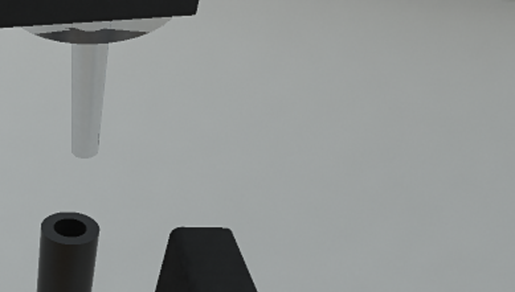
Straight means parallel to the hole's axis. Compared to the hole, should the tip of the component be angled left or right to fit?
Left.
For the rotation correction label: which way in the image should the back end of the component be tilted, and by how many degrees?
Right, 3°
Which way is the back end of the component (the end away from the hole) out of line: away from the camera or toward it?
Toward it
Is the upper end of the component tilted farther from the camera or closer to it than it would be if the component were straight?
closer
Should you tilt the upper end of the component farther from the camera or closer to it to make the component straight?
farther
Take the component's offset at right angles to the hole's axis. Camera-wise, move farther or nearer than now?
Farther
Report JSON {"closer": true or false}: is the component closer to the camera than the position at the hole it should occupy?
{"closer": true}
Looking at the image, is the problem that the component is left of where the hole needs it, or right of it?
It's right of it.
